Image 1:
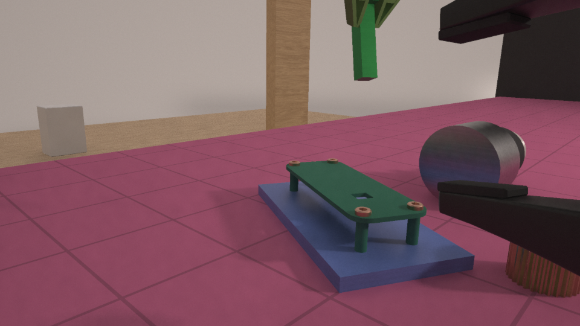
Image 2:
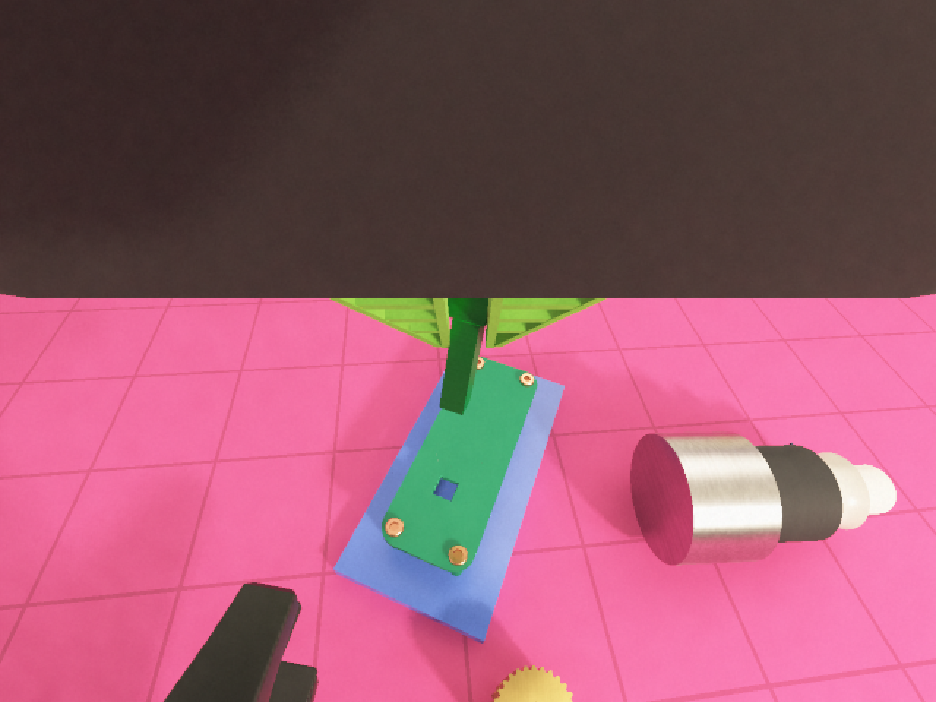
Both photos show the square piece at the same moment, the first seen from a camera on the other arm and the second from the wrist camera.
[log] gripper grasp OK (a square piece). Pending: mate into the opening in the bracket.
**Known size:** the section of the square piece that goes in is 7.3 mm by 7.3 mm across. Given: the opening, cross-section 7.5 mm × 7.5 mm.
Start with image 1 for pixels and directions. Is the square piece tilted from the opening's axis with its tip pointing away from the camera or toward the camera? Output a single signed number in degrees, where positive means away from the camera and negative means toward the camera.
-12.5
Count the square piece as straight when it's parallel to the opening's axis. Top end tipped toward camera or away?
away
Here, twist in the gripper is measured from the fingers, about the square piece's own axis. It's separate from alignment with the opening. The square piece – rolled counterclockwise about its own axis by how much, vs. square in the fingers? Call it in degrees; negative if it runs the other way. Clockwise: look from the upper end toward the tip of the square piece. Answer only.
-18.8
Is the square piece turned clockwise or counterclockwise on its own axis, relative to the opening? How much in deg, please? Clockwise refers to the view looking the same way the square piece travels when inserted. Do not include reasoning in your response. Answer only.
Counterclockwise, 1.7 degrees
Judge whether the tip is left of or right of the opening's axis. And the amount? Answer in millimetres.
Left, 1.5 mm
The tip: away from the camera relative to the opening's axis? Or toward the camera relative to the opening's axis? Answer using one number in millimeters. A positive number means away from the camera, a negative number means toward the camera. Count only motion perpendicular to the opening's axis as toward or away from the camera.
3.9
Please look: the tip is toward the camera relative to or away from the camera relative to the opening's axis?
Away
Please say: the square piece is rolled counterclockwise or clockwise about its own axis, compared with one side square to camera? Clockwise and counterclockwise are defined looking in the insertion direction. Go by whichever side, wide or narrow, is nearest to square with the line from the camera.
Counterclockwise
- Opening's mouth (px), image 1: (361, 195)
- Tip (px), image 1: (365, 79)
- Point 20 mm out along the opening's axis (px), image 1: (364, 152)
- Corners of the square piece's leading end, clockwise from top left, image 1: (354, 80), (362, 77), (377, 77), (368, 81)
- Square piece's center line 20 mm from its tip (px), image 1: (363, 32)
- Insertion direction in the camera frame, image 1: [-0.02, 0.97, 0.24]
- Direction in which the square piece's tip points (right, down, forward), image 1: [0.05, 1.00, 0.01]
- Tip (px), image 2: (454, 403)
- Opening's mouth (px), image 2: (445, 488)
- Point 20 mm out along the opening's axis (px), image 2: (446, 463)
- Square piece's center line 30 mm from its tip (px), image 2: (469, 319)
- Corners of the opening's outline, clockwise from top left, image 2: (440, 476), (458, 483), (450, 500), (432, 493)
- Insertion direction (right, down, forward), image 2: [-0.05, 0.66, 0.75]
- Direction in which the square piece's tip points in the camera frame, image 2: [-0.15, 0.80, 0.58]
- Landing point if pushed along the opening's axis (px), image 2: (451, 479)
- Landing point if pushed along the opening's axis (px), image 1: (358, 192)
